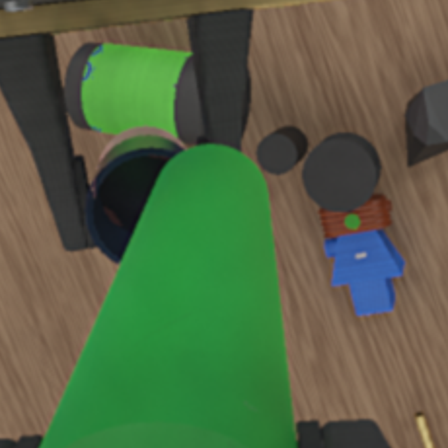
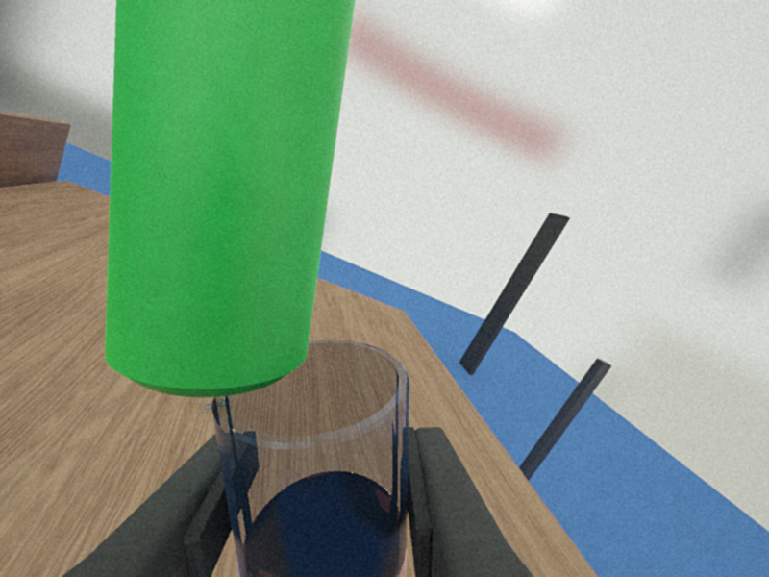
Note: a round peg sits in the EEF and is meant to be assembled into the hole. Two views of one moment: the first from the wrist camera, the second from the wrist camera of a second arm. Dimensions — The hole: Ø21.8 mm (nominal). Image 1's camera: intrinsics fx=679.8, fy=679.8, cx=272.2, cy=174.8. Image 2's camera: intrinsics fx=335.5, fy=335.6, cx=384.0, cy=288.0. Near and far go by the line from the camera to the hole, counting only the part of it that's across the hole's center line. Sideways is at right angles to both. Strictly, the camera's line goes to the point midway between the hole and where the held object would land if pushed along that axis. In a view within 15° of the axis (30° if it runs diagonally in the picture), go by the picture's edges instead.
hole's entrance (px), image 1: (151, 211)
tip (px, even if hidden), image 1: (212, 196)
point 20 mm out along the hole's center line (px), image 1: (154, 235)
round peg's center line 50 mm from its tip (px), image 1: (193, 323)
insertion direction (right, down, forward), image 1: [-0.20, -0.15, 0.97]
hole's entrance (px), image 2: (315, 378)
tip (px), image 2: (216, 361)
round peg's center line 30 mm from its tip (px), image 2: (240, 102)
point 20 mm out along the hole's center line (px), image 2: (305, 223)
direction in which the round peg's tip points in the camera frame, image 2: [-0.17, 0.97, 0.16]
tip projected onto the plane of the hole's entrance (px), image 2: (220, 386)
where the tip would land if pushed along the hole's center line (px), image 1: (210, 193)
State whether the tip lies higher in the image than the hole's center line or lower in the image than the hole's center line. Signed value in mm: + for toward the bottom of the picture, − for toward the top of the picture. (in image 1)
-3.1
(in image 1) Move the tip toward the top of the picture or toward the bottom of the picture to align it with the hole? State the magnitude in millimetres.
down, 3.1 mm
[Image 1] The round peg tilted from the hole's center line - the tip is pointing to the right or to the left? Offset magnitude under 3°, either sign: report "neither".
right
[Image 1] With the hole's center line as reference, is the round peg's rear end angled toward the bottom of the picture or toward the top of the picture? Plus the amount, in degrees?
down, 7.2°
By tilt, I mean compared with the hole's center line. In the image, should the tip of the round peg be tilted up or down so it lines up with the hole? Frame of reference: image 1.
down
